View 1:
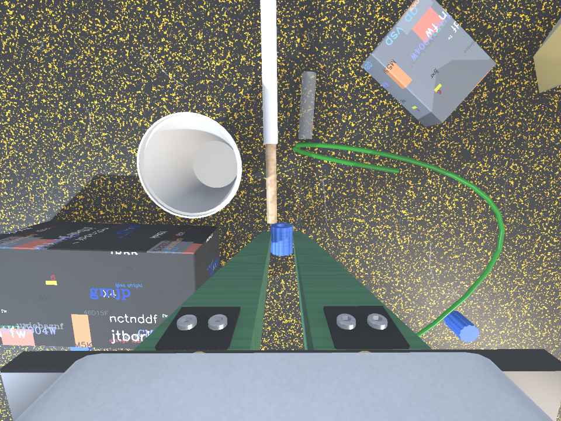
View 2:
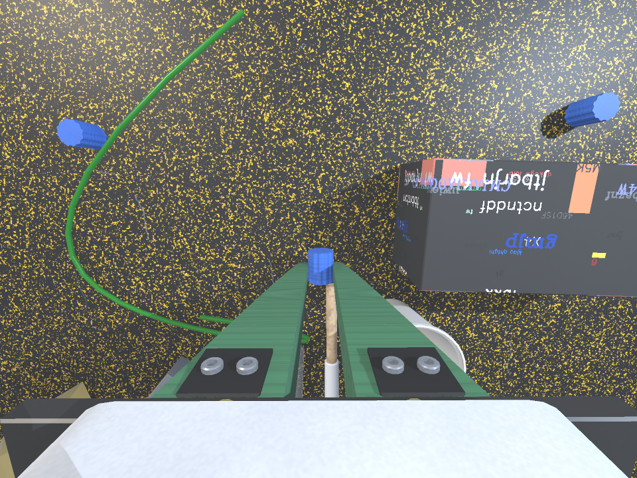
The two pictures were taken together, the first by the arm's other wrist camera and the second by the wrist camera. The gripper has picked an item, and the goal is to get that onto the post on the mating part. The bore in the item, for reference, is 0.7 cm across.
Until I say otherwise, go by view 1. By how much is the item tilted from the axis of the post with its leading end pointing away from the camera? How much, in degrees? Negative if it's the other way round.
0
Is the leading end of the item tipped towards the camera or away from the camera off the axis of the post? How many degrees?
0 degrees
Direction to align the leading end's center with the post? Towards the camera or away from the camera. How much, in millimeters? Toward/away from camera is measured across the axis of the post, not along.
0.6 mm towards
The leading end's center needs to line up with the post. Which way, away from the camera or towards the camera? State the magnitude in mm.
0.6 mm towards
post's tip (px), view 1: (272, 222)
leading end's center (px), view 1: (281, 225)
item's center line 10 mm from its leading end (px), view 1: (281, 239)
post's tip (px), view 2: (331, 284)
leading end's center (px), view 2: (320, 281)
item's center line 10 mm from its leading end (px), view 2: (320, 265)
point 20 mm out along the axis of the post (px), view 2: (331, 252)
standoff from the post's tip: 2.3 mm
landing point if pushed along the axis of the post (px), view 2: (320, 284)
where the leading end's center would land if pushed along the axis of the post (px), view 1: (281, 222)
